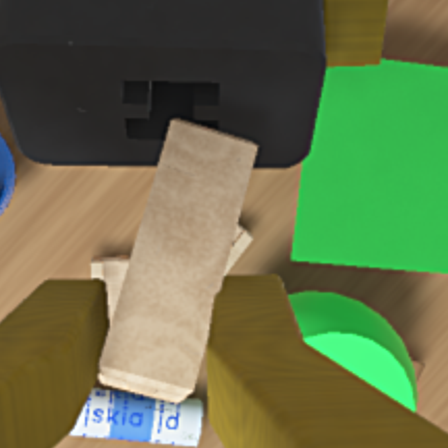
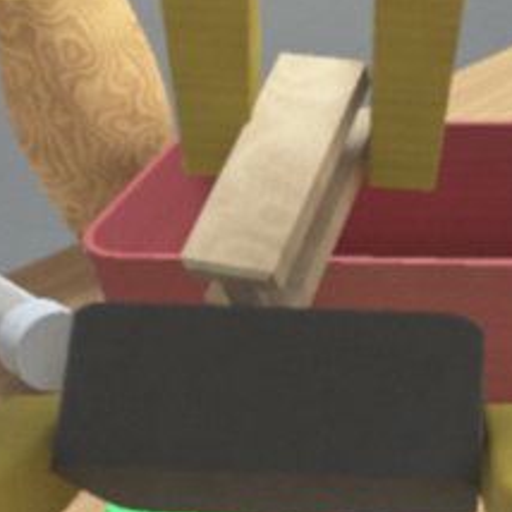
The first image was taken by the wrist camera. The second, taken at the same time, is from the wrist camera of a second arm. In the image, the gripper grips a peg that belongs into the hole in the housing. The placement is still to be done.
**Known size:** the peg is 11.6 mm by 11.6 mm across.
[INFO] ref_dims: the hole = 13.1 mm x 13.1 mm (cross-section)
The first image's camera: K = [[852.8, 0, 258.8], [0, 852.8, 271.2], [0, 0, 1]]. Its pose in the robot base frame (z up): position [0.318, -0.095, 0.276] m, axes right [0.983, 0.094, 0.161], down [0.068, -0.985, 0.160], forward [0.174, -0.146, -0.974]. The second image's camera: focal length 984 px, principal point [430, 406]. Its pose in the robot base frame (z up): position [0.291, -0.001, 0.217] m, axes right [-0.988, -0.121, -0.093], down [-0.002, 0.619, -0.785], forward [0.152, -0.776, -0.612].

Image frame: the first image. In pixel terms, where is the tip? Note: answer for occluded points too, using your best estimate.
[210, 145]
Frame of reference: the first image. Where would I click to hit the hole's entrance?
[171, 112]
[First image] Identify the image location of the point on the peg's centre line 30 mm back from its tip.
[150, 357]
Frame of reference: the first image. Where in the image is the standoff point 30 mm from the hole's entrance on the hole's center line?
[164, 309]
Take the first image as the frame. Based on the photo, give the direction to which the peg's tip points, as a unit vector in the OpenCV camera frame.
[0.23, -0.93, 0.28]
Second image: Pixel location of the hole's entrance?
[281, 347]
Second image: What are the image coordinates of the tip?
[239, 299]
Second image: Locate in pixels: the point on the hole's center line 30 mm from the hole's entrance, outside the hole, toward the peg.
[302, 118]
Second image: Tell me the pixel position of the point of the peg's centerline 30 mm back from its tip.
[324, 111]
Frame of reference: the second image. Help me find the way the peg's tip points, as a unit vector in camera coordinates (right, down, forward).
[-0.29, 0.86, -0.43]
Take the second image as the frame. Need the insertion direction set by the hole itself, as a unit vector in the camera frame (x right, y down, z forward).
[-0.04, 0.96, -0.27]
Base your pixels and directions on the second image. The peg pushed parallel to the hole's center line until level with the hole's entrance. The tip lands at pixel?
[234, 345]
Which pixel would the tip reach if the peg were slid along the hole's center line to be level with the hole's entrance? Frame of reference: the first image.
[210, 111]
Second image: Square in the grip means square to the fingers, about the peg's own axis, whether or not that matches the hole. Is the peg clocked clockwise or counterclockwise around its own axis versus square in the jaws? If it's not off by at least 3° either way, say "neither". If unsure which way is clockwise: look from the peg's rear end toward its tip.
clockwise
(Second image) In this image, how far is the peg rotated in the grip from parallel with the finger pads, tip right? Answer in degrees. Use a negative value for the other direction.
-15
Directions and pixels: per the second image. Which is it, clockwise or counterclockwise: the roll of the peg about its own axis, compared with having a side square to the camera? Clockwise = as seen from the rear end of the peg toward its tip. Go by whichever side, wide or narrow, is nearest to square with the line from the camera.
clockwise
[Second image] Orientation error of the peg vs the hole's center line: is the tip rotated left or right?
left
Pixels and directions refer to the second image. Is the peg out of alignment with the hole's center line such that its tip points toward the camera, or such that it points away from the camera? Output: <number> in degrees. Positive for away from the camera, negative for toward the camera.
-8
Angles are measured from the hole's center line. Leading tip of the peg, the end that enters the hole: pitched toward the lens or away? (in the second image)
Toward the lens
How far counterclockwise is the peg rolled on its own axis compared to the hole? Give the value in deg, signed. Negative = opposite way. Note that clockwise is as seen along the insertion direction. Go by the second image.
-9
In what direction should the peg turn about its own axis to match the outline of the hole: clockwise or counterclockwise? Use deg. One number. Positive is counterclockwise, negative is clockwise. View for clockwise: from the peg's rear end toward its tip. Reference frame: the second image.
9
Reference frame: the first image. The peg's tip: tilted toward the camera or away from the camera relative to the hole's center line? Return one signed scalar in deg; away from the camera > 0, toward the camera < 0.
-11
